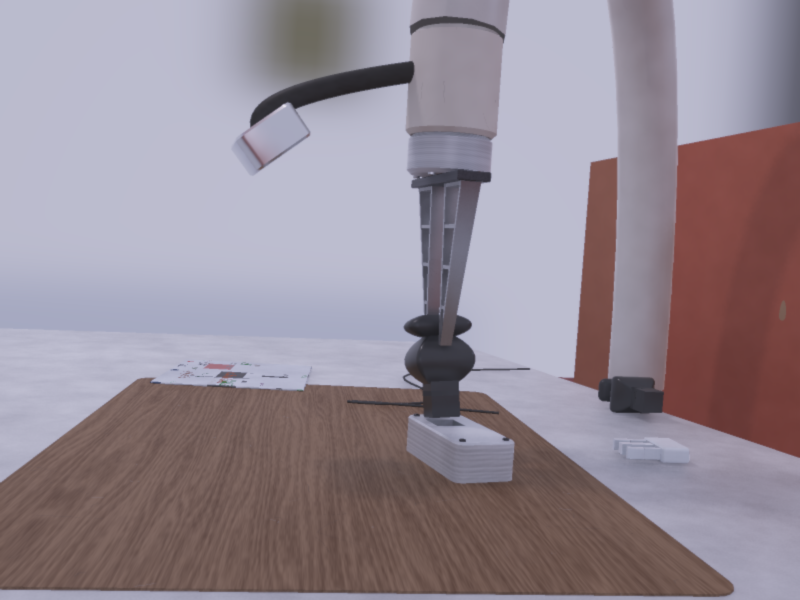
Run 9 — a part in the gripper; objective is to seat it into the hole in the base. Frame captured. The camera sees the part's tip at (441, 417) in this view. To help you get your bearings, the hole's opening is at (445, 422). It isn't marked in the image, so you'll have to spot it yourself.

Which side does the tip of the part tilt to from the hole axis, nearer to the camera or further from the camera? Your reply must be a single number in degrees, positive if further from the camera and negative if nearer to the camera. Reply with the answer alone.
-9

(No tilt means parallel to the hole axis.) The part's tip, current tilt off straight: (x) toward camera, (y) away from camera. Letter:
x

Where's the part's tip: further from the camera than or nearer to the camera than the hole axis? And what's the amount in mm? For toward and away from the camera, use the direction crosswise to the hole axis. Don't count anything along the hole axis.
Hard to tell from this view: probably between 1.0 mm nearer and 13.0 mm further. I'd look again from closer, or from another side.

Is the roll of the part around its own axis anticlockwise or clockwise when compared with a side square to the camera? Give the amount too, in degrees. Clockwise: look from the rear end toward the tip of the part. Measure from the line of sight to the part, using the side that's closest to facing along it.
anticlockwise, 18 deg

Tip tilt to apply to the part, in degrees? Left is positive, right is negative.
+6°

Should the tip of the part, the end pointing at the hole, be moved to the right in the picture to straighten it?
No

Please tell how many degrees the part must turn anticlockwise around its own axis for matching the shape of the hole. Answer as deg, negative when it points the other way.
+5
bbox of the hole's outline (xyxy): [425, 419, 465, 426]
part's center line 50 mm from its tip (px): (438, 342)
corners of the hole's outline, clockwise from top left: (425, 419), (452, 419), (465, 425), (437, 426)
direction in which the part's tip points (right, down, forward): [0.04, 0.99, -0.10]
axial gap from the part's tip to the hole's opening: 2.3 mm
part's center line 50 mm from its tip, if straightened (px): (446, 342)
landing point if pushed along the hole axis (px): (441, 420)
